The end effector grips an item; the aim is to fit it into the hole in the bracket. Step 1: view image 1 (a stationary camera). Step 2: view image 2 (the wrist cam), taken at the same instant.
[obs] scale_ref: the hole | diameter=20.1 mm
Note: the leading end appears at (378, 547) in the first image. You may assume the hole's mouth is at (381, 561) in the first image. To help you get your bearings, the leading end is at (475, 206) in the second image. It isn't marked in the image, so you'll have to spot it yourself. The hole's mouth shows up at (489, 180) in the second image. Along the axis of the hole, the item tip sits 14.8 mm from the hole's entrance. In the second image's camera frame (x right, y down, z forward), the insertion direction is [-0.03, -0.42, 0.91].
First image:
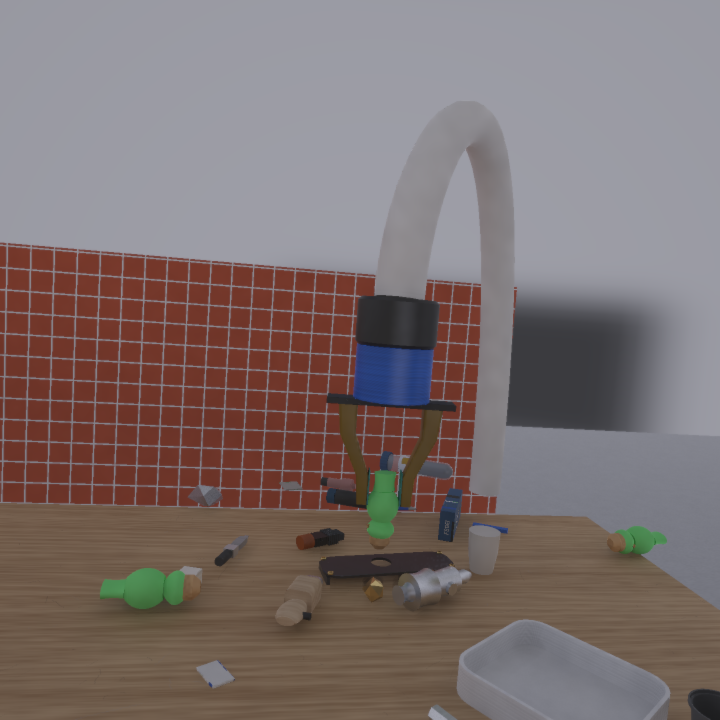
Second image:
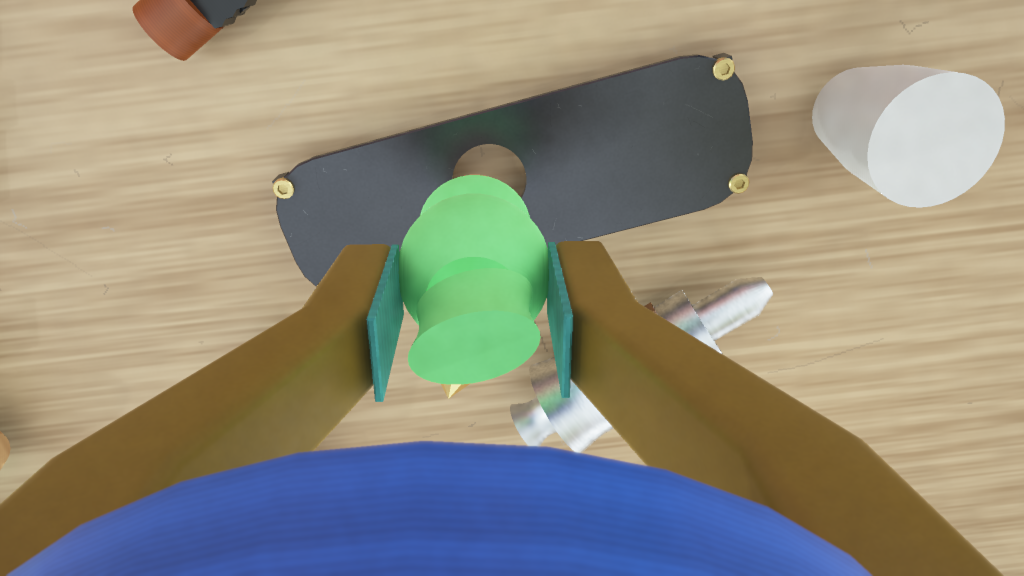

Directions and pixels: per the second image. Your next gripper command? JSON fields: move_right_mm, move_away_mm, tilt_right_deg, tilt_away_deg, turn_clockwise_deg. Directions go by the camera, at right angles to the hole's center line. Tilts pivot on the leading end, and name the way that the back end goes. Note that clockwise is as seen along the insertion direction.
{"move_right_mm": 3.6, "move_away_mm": -2.4, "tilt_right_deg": -1, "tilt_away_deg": 0, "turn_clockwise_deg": 0}
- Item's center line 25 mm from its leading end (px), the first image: (381, 522)
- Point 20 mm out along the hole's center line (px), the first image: (382, 541)
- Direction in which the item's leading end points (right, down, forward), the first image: [-0.09, 0.99, 0.09]
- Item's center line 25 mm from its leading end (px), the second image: (474, 241)
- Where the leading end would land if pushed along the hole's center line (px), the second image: (476, 189)
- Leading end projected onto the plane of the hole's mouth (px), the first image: (377, 562)
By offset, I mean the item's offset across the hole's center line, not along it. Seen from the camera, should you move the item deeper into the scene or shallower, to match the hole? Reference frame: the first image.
Deeper
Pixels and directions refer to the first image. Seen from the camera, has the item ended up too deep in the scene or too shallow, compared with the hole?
Too shallow
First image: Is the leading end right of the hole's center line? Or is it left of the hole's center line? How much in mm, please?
3.5 mm left
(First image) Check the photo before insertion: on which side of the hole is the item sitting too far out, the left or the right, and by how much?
The left, 3.5 mm
